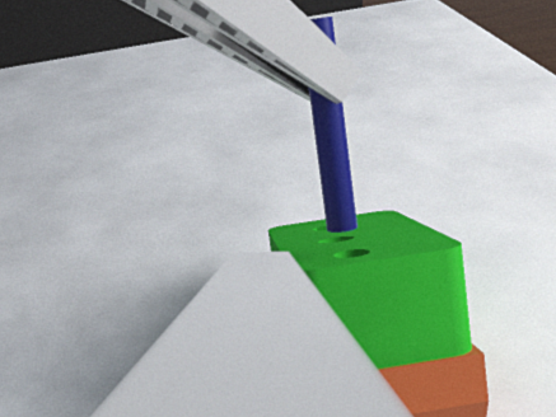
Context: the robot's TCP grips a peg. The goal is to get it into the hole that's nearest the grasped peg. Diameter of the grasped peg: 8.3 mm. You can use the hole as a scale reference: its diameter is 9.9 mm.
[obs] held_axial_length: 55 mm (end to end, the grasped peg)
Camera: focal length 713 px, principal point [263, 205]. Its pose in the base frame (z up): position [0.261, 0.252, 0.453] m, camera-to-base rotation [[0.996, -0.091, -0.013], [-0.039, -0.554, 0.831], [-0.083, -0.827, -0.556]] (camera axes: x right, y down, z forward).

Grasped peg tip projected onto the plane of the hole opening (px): [345, 254]
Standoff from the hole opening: 7.3 mm
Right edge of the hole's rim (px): [370, 251]
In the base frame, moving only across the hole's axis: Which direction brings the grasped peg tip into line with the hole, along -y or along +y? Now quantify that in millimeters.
+y, 0.3 mm
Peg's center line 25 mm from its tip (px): [330, 137]
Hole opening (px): [351, 253]
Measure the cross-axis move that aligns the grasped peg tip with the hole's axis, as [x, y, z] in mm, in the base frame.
[1.8, 0.3, 0.0]
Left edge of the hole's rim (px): [333, 255]
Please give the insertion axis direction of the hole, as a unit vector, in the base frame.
[0.04, -0.44, -0.90]
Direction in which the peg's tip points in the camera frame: [0.14, 0.97, 0.20]
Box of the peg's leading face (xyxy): [326, 224, 357, 232]
